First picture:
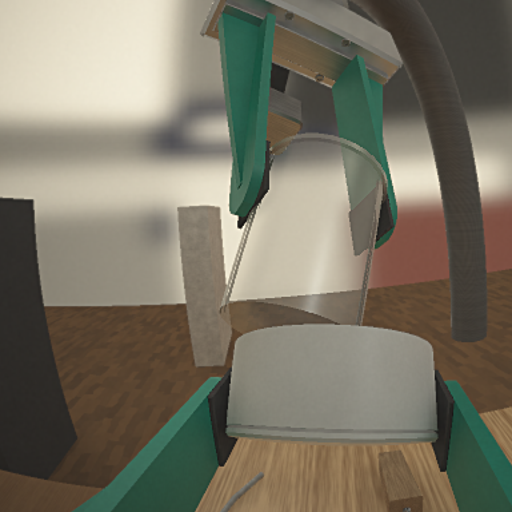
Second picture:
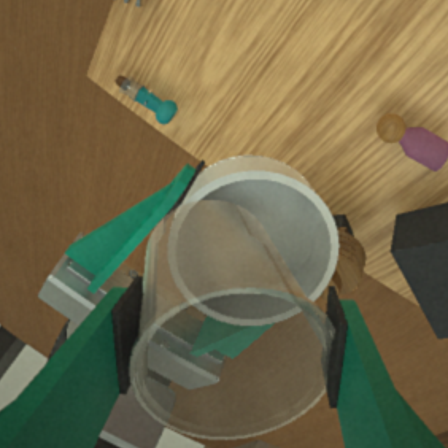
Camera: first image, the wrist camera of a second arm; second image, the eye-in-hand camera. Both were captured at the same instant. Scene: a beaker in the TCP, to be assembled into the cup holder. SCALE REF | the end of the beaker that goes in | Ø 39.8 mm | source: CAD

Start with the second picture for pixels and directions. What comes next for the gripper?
Swing the beaker's tail end 7 deg to the left and 4 deg nearer to the camera, pivoting on its leading end. Shift the beaker 14.6 mm to the right. Then push it straight in.
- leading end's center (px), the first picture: [287, 331]
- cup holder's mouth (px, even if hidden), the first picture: [333, 355]
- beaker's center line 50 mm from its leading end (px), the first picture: [320, 193]
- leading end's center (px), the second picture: [209, 257]
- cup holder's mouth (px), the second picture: [254, 254]
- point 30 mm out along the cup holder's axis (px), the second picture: [263, 298]
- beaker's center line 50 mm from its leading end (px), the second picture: [234, 358]
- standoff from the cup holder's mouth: 4.5 mm
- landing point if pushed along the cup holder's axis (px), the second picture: [209, 251]
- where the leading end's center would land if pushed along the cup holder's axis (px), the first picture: [286, 347]
